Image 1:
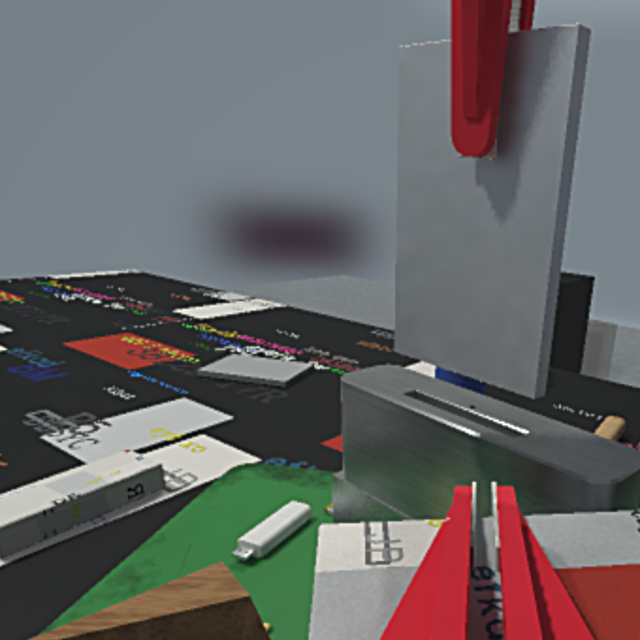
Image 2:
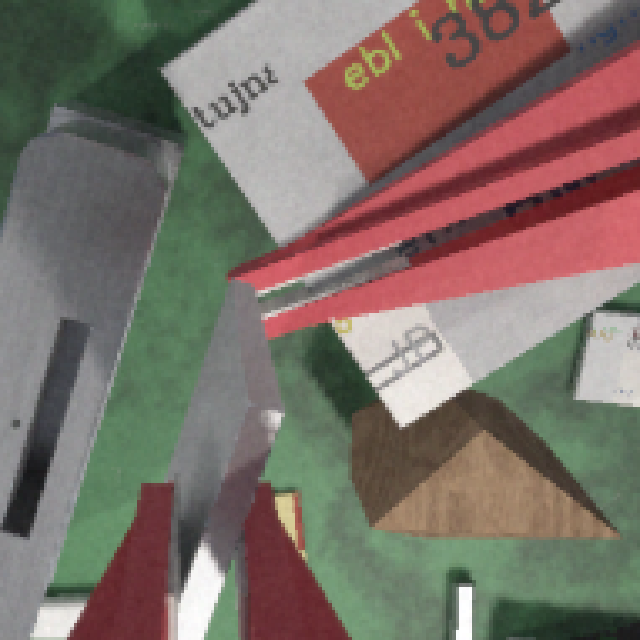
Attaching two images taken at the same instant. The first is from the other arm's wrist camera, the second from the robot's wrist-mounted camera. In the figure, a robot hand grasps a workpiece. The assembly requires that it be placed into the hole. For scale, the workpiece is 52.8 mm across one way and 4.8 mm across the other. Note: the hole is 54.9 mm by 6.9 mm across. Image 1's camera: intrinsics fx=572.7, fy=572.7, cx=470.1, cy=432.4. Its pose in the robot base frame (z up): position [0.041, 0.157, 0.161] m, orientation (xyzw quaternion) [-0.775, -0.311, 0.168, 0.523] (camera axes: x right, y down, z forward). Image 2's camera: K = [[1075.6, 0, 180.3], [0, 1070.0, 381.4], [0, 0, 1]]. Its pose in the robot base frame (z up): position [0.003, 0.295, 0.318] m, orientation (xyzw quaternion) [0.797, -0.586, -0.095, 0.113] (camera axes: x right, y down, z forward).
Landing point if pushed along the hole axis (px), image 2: (202, 366)
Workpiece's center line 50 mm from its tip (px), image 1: (475, 179)
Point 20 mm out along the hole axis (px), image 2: (30, 463)
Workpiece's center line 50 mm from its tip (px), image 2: (202, 501)
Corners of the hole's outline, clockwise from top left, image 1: (402, 393), (415, 390), (526, 432), (514, 437)
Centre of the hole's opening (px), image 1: (460, 411)
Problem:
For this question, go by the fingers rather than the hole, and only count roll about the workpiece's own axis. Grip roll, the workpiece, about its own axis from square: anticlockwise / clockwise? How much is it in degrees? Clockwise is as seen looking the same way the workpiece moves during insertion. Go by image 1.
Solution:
Clockwise, 18°
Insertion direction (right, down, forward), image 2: [0.02, -0.29, 0.96]
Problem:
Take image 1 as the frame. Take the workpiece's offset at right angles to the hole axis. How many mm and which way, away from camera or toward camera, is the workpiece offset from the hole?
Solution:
39.7 mm toward the camera.
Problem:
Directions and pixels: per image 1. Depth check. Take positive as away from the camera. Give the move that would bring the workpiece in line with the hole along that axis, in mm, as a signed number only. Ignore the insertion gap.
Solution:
+39.7
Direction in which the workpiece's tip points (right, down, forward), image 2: [0.02, -0.29, 0.96]
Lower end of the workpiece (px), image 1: (463, 372)
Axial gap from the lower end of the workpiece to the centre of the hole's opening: 27.5 mm
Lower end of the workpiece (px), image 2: (201, 403)
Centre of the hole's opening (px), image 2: (44, 431)
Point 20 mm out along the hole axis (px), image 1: (463, 358)
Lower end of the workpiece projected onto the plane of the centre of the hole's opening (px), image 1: (457, 459)
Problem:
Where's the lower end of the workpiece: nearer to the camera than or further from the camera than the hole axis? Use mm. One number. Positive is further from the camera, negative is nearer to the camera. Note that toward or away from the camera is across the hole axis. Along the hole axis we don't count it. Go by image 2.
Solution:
-24.0
